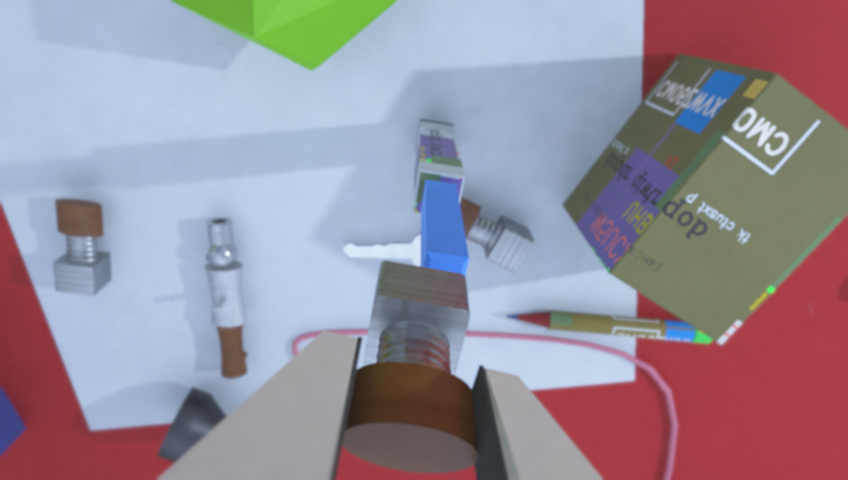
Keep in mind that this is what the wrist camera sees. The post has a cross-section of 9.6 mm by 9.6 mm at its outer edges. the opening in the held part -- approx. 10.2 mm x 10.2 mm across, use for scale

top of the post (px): x=444, y=275
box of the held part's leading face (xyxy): [368, 258, 467, 346]
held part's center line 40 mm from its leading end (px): x=410, y=436
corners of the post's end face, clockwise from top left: x=430, y=258, x=463, y=263, x=457, y=292, x=425, y=288
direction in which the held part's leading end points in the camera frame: [0.01, -0.41, 0.91]
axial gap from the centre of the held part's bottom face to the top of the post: 8.5 mm
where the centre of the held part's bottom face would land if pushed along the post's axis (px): x=416, y=286
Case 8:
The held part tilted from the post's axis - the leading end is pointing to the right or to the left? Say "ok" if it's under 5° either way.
ok
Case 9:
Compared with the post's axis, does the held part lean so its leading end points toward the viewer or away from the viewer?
toward
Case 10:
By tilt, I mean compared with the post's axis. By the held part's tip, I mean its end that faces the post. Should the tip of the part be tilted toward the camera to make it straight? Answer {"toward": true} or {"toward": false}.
{"toward": false}
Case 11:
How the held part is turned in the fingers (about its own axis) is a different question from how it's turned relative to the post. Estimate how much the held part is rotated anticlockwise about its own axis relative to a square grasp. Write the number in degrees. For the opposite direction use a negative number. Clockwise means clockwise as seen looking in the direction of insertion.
4
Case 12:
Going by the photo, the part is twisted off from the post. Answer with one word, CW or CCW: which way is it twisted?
CW
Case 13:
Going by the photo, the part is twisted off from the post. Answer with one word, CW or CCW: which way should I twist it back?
CCW
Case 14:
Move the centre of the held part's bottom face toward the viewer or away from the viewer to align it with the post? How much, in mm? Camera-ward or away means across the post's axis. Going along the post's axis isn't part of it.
toward, 2.4 mm
